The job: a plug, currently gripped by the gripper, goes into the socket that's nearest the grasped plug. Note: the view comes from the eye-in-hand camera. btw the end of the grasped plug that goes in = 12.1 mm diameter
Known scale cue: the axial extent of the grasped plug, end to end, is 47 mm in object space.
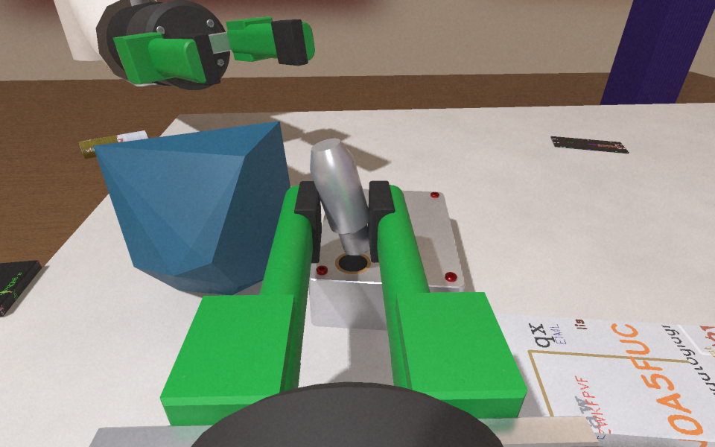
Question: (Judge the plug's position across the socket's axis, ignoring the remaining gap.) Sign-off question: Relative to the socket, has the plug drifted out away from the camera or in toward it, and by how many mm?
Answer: In toward the camera, 3.0 mm

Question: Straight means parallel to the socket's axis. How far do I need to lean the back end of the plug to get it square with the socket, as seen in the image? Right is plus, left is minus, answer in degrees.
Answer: 15°

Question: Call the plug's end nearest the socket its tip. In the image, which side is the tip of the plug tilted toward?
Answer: Right

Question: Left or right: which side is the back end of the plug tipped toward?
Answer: Left

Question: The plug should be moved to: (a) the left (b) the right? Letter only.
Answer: a

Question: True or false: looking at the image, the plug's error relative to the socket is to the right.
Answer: True

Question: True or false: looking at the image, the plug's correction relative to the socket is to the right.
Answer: False
